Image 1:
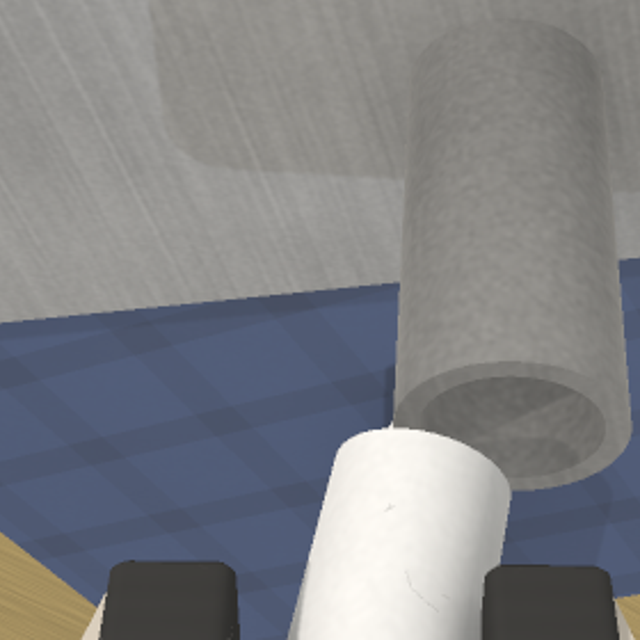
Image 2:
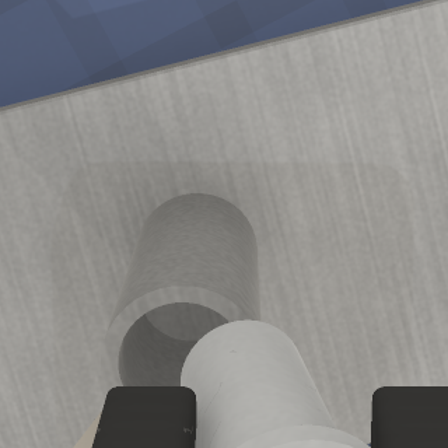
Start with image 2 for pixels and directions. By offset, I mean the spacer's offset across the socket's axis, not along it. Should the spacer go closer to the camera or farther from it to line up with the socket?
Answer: Farther

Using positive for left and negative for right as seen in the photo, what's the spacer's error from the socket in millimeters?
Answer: -6.1 mm

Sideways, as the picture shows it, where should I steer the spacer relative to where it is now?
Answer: Further left

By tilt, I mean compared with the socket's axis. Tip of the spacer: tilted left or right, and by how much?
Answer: Left by 9°

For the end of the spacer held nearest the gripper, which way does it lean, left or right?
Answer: right
